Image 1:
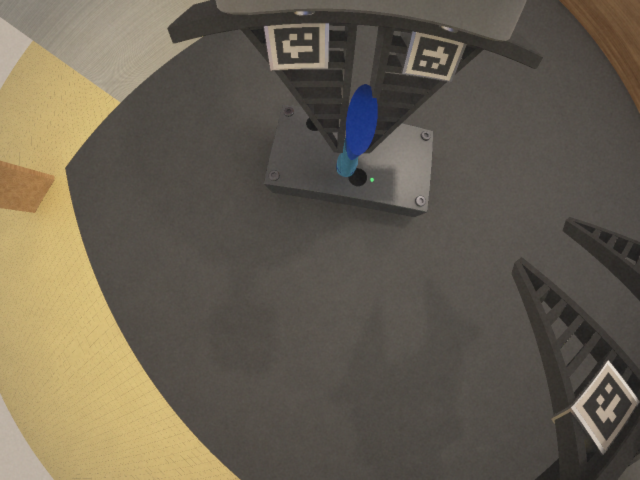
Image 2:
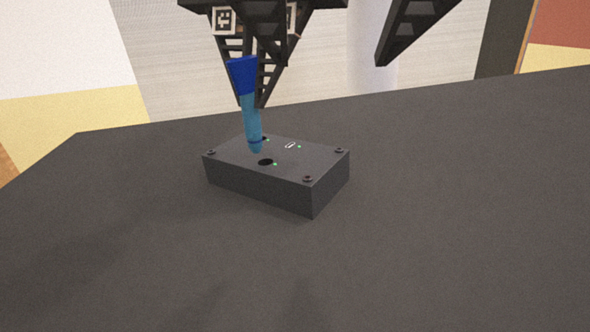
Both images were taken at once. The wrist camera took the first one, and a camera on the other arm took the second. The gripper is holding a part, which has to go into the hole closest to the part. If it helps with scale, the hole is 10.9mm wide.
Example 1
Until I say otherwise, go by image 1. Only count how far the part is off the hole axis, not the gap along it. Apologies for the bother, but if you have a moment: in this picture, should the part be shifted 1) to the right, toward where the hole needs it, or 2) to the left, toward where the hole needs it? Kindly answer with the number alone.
1
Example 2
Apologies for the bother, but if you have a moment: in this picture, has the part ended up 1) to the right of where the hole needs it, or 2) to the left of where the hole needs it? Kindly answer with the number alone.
2
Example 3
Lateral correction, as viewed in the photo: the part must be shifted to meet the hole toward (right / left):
Right
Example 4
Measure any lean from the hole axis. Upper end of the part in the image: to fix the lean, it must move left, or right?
left
